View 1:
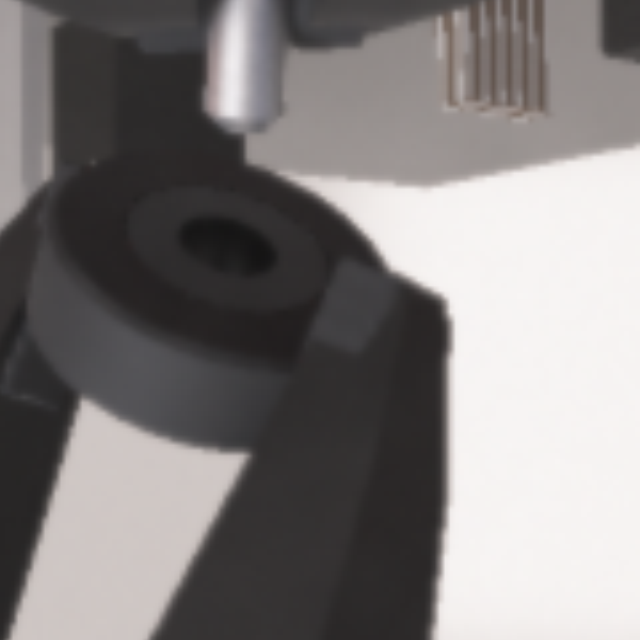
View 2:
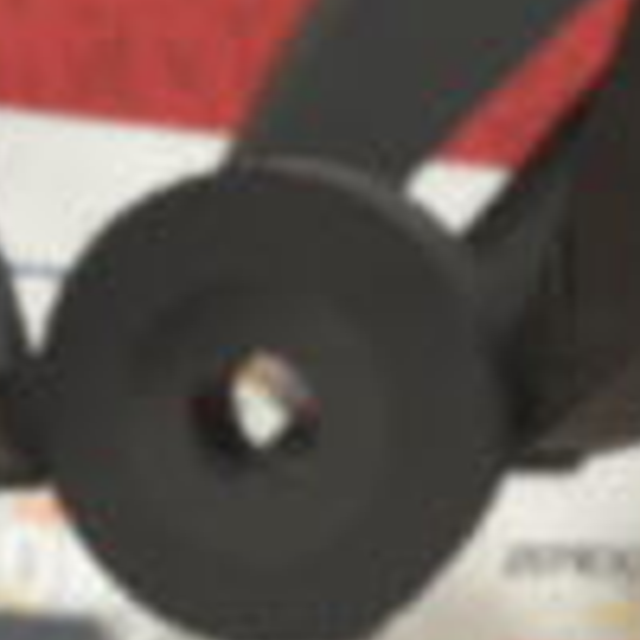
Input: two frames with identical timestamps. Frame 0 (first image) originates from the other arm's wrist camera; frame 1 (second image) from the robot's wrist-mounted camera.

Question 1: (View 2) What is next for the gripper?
Swing the grasped object's tail end 21.2 degrees right, pivoting on its leading end. Move the grasped object 1 mm right. Then guide it straight on.
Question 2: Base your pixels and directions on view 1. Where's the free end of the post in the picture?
[244, 129]
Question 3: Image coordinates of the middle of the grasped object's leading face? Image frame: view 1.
[228, 245]
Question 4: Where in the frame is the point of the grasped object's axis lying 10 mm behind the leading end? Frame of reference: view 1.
[201, 324]
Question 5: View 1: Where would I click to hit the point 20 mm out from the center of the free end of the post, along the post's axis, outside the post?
[234, 331]
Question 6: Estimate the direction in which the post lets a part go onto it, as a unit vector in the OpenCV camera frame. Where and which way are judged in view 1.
[0.03, -0.95, -0.32]
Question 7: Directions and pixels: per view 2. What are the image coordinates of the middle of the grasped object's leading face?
[297, 398]
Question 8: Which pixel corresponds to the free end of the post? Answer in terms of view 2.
[306, 379]
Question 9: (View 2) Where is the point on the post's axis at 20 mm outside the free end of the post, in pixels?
[324, 414]
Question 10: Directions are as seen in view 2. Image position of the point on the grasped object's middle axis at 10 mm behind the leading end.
[255, 421]
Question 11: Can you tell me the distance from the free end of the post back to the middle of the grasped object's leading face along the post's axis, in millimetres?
12
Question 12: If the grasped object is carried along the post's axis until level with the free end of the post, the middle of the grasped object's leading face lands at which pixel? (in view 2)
[289, 379]
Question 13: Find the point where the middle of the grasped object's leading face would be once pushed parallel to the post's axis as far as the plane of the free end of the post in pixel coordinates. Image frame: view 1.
[233, 126]
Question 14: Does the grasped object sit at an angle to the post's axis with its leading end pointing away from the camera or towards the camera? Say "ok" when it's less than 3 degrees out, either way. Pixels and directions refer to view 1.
Towards
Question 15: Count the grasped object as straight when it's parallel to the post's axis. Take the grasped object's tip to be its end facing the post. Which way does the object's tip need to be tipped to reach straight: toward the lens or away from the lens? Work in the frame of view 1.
Away from the lens, by 16.7°.
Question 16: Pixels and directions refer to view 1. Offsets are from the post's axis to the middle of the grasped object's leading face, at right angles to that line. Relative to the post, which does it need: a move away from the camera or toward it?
toward
